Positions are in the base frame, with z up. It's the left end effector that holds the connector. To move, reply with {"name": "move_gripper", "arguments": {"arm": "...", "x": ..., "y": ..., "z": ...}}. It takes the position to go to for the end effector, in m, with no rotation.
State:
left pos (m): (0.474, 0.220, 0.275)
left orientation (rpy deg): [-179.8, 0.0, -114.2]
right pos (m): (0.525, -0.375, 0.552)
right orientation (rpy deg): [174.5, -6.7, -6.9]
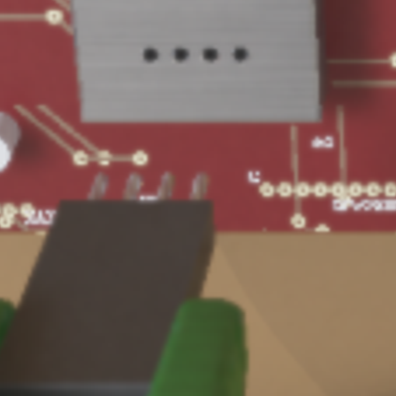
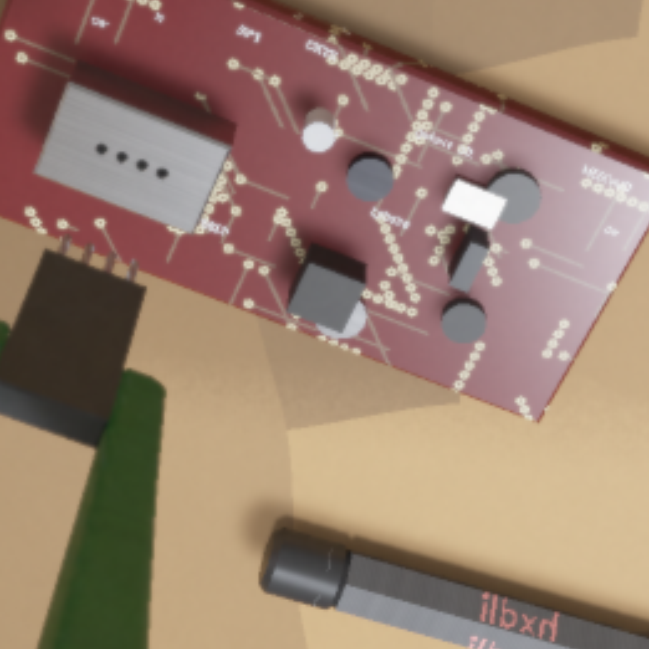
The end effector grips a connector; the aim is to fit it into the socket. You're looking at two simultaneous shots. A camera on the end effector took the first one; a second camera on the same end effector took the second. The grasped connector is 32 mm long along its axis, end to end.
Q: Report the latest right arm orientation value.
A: [174.5, -6.7, -6.9]
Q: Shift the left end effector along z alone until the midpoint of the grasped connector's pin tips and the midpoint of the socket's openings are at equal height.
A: {"name": "move_gripper", "arguments": {"arm": "left", "x": 0.474, "y": 0.220, "z": 0.252}}
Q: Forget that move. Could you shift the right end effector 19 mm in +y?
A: {"name": "move_gripper", "arguments": {"arm": "right", "x": 0.525, "y": -0.356, "z": 0.552}}
